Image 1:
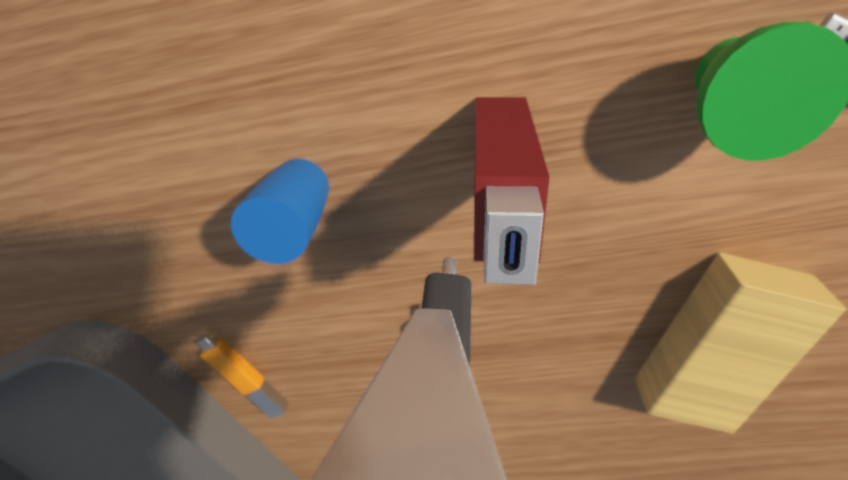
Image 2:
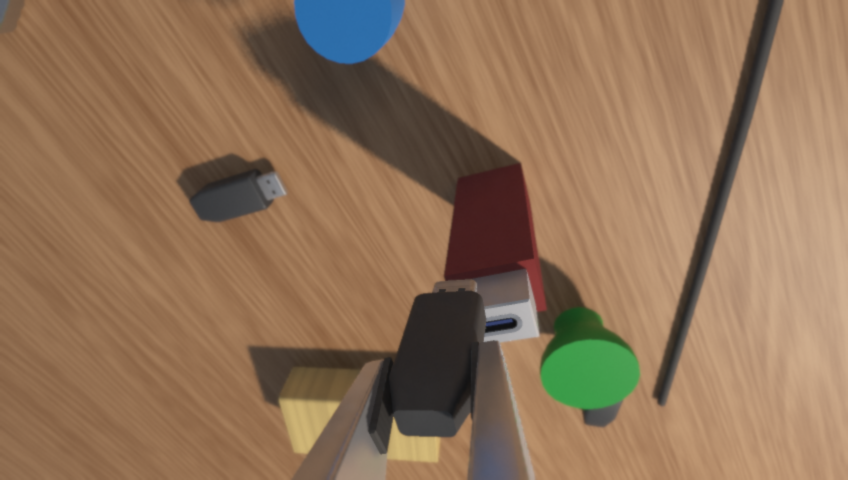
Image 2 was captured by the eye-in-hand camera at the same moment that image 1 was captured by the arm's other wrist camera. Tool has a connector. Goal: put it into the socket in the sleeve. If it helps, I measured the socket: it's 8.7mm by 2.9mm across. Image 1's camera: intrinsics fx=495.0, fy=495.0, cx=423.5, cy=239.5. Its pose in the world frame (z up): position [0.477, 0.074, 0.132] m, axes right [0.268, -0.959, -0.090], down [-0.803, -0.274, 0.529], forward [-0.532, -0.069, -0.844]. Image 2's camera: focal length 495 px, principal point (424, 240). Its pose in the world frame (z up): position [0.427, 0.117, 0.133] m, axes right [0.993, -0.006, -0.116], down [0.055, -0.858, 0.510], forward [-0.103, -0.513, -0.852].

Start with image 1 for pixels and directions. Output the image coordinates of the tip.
(448, 273)
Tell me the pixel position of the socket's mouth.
(512, 251)
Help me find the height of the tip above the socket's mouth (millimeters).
0.4
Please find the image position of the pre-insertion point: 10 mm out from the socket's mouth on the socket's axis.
(516, 284)
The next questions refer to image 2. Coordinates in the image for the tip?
(455, 284)
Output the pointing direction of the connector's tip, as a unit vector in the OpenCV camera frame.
[0.18, -0.52, 0.83]
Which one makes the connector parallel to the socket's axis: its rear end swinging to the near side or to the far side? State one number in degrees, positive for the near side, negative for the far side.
1
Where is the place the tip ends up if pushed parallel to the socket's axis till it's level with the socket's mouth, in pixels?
(455, 283)
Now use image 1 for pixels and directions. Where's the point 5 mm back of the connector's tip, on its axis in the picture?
(446, 291)
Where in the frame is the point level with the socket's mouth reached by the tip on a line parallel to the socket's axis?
(448, 271)
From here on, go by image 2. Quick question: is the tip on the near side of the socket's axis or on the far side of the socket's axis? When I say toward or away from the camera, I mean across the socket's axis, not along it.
near side
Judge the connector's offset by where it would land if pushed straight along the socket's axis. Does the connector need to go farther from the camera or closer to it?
Farther from the camera, by 9.8 mm.
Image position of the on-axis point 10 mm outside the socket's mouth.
(496, 361)
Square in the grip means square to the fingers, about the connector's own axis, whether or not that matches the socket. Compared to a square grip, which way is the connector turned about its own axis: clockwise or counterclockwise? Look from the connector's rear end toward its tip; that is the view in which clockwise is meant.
clockwise
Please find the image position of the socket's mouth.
(495, 325)
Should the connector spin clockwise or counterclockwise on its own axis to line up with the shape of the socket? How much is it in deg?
6 degrees counterclockwise
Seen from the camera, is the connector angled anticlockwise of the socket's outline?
No
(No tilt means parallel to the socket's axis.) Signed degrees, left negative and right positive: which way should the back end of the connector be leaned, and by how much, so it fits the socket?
+4°
